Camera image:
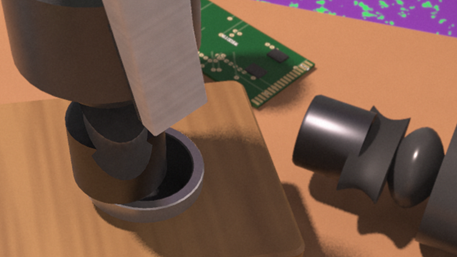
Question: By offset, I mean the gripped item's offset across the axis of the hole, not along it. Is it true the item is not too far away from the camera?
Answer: Yes
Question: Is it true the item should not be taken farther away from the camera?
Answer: No
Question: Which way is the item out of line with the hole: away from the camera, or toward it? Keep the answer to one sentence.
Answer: It is out of line toward the camera.
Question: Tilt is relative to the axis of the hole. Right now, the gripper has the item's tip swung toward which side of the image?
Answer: Right
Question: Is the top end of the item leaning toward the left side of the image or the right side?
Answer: Left side
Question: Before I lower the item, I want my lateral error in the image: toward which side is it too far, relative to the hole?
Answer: The left.
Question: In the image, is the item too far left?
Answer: Yes
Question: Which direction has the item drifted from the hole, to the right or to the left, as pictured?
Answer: It has drifted to the left.
